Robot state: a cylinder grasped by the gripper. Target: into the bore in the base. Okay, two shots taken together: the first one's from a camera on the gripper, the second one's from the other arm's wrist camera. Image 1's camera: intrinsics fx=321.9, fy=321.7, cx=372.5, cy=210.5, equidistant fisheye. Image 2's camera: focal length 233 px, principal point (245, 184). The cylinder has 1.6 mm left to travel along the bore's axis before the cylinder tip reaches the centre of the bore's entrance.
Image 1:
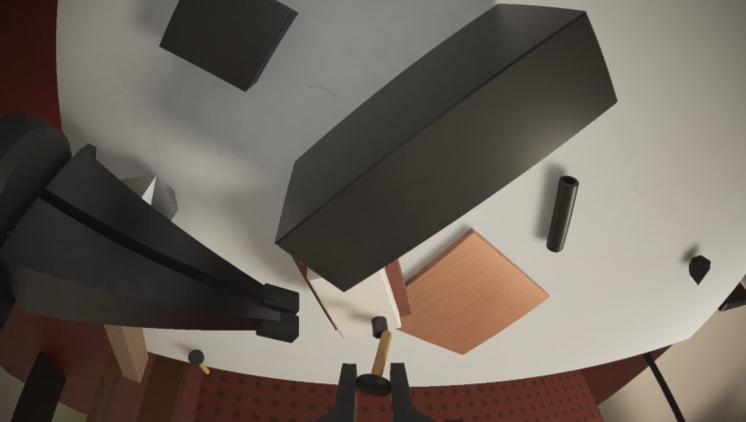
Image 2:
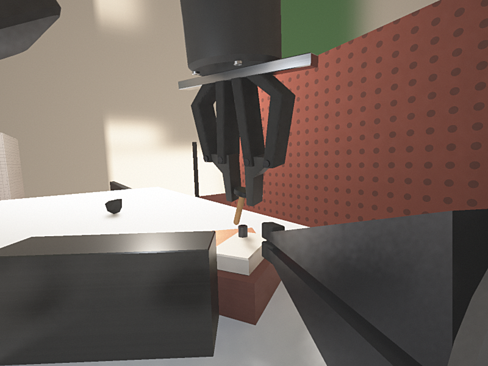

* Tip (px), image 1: (387, 331)
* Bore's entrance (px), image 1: (380, 335)
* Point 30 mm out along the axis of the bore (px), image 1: (388, 394)
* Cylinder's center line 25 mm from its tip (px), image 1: (375, 380)
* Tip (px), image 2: (235, 224)
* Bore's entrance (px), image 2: (242, 225)
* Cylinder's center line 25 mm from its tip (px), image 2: (242, 195)
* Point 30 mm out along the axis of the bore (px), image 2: (241, 187)
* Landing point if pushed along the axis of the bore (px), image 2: (235, 226)
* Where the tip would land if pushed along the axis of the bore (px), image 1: (387, 328)
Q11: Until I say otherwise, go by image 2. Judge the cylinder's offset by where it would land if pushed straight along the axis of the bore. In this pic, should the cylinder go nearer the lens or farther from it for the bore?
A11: Farther
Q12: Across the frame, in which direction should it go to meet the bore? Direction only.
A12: right
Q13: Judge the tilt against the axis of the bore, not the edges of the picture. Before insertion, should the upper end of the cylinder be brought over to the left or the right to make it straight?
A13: left
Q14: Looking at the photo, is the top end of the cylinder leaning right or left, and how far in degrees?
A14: Right, 14°
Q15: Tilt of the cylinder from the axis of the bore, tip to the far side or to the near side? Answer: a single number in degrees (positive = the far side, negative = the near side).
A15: 12
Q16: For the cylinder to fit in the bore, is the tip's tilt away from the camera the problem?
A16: Yes
